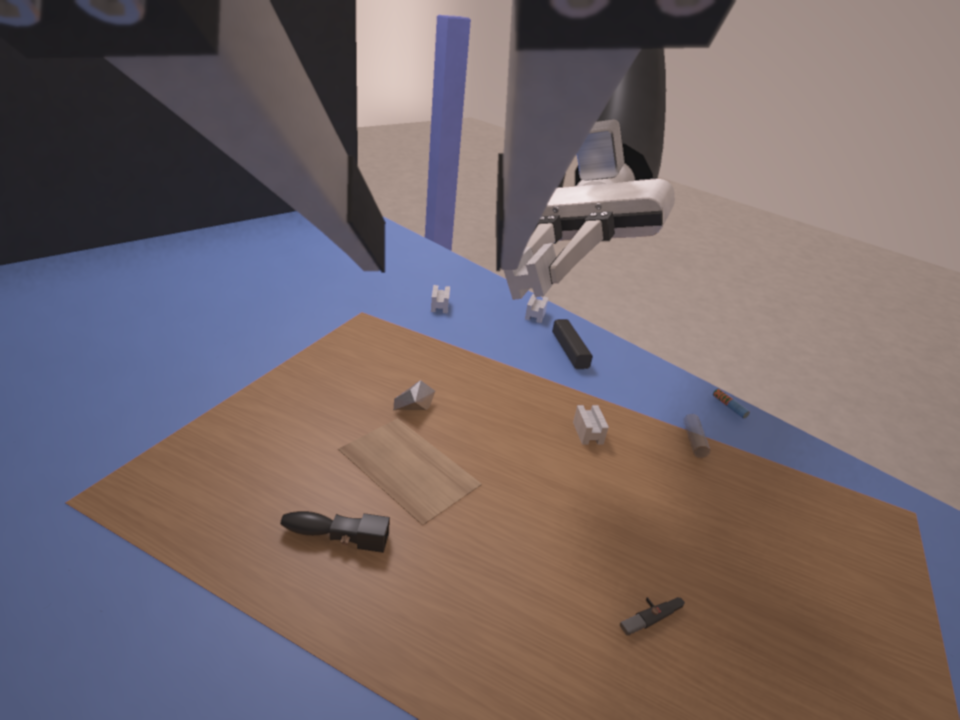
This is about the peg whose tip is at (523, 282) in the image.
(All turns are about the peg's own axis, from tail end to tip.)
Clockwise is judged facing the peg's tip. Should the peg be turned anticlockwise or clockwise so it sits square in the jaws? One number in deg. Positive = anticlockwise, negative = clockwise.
-7
